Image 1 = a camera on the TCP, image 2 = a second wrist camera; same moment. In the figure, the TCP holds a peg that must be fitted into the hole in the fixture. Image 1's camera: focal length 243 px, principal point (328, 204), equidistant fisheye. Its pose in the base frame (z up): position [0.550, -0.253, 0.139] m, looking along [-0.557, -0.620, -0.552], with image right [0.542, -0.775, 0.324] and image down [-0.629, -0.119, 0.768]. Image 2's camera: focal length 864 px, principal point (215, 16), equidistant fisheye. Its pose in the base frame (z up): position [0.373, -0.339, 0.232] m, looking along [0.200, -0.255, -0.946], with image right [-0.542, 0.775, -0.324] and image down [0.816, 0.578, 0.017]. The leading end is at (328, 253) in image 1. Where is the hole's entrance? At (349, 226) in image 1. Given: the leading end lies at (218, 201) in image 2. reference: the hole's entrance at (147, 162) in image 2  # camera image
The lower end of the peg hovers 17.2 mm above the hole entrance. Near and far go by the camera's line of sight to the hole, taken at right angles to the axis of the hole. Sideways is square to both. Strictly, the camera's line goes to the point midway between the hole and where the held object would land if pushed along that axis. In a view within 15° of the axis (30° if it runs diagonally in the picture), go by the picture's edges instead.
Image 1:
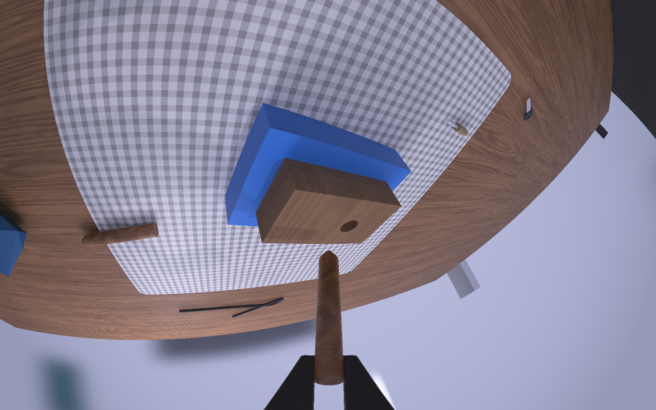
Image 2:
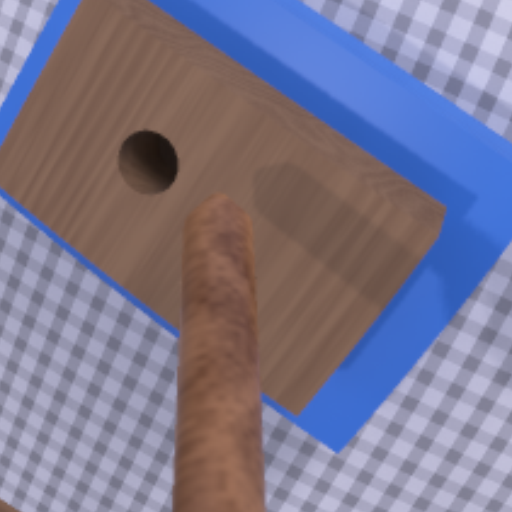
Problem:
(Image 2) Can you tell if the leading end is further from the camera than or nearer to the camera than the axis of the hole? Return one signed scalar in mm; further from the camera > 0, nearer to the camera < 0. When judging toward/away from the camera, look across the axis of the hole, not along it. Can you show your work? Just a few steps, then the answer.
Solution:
Image 2: leading end at (218, 201), hole at (147, 162)
Image 1: leading end at (328, 253), hole at (349, 226)
Let g be the gap along the axis, d the offset away from image 2's camera, and s the offset downward in image 2
s ≈ 14.3 mm
In image 2 it looks -9.6 mm out along the axis: 0.43 g + 0.9 d - 0.08 s = -9.6
In image 1 it looks 11.0 mm out along the axis: 0.89 g - 0.11 d - 0.44 s = 11.0
Solving: g = 17.2 mm, d = -17.6 mm
=> -17.6
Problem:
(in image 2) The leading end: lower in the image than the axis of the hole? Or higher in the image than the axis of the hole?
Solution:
lower
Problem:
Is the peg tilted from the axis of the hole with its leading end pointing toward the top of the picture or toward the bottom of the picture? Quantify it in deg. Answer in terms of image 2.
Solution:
up, 32°
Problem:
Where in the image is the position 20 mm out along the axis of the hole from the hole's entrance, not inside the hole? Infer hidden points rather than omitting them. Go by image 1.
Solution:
(359, 248)
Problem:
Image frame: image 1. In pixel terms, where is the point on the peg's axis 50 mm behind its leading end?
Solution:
(328, 310)
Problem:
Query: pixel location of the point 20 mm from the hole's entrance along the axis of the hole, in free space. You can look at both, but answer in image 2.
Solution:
(108, 179)
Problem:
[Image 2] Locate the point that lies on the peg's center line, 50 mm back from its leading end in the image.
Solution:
(218, 405)
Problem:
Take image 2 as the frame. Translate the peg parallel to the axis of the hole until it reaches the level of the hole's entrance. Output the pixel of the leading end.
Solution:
(243, 184)
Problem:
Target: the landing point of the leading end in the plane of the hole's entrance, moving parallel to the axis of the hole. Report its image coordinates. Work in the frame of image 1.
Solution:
(320, 232)
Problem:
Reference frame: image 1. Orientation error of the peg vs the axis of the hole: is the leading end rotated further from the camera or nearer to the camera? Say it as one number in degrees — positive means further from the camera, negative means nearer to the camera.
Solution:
31
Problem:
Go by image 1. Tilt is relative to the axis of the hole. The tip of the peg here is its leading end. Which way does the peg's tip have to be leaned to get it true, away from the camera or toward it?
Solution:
Toward
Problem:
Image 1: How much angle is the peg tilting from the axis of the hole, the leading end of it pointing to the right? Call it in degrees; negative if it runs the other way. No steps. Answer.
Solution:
11
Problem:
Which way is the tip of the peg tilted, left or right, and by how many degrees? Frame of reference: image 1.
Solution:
Right, 11 degrees
